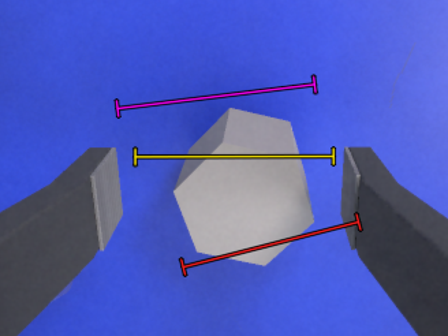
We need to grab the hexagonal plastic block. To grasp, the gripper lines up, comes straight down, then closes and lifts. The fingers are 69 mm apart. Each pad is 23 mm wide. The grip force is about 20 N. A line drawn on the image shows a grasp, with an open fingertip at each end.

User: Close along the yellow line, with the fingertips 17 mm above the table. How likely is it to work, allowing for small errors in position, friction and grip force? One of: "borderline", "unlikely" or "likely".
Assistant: likely
